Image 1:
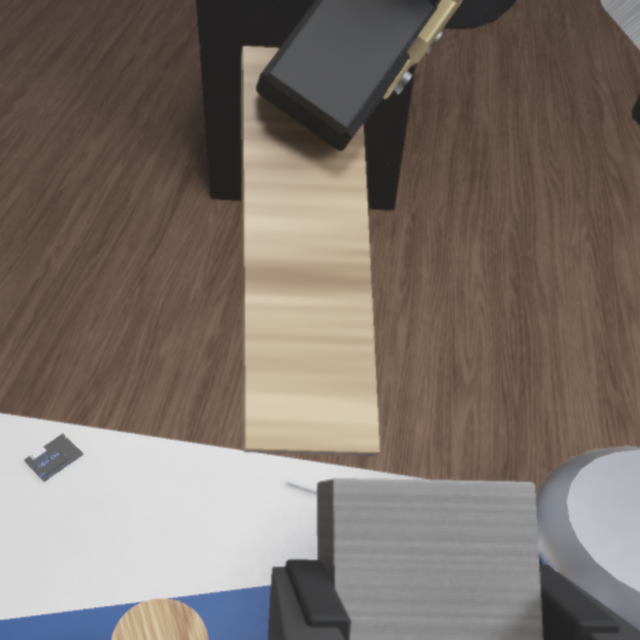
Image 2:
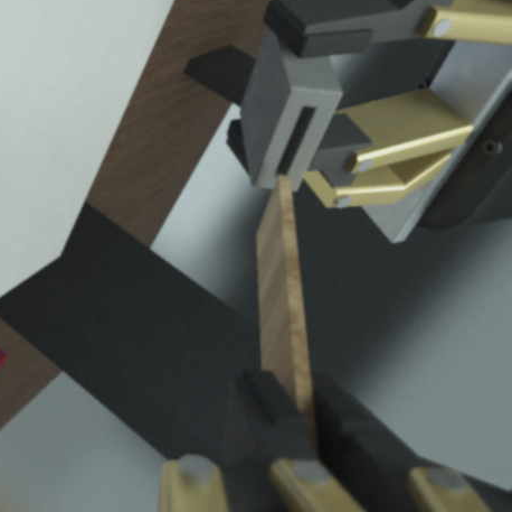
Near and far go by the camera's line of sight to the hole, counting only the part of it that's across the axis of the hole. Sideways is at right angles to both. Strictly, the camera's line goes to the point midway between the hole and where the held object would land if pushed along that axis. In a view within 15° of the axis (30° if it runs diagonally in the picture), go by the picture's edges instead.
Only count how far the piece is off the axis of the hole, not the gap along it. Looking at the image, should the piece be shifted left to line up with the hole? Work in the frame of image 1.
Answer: No
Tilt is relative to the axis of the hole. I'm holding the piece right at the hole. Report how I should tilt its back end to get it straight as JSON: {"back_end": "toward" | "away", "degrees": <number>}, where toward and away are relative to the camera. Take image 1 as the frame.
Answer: {"back_end": "toward", "degrees": 5}
